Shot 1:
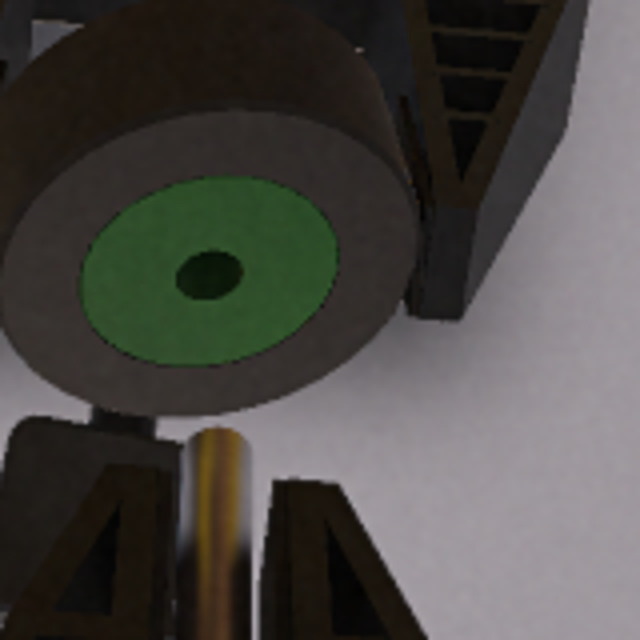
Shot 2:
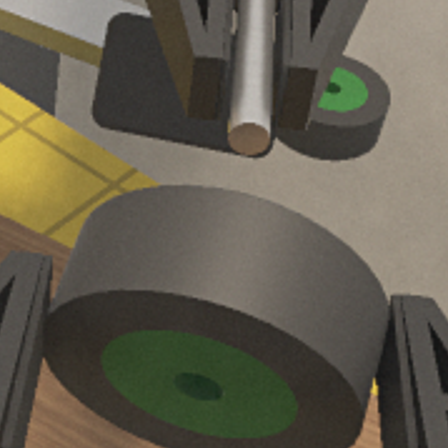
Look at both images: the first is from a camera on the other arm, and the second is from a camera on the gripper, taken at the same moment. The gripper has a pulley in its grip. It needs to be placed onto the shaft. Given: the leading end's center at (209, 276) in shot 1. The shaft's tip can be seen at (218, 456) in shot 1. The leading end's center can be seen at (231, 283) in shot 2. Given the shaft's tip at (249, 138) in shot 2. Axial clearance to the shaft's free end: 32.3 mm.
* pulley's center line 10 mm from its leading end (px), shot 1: (194, 210)
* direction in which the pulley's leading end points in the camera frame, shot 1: [0.13, 0.78, -0.61]
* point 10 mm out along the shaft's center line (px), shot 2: (246, 181)
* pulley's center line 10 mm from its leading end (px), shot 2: (212, 342)
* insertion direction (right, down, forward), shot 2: [0.09, -0.74, 0.67]
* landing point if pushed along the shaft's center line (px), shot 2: (240, 136)
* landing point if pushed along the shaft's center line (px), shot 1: (202, 457)
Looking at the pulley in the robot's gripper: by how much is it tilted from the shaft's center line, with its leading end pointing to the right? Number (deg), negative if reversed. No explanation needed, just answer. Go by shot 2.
12
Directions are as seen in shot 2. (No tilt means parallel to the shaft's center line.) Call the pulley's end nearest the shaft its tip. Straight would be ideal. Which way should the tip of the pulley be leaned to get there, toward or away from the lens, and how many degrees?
Away from the lens, 12°
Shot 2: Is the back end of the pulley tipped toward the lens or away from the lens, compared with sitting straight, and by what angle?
Away from the lens, 12°
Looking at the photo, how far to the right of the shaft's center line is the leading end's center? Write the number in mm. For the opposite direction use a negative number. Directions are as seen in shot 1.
-1.4
